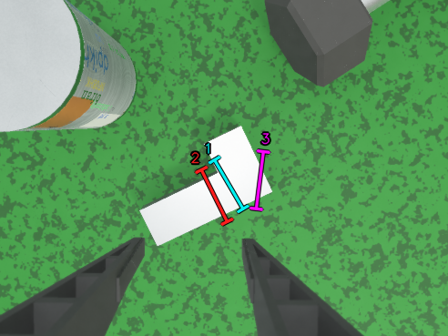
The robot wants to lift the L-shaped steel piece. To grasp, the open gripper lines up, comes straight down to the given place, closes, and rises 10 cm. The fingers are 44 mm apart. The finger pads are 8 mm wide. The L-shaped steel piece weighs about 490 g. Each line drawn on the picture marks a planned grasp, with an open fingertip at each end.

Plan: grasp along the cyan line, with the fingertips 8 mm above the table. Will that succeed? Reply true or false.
false
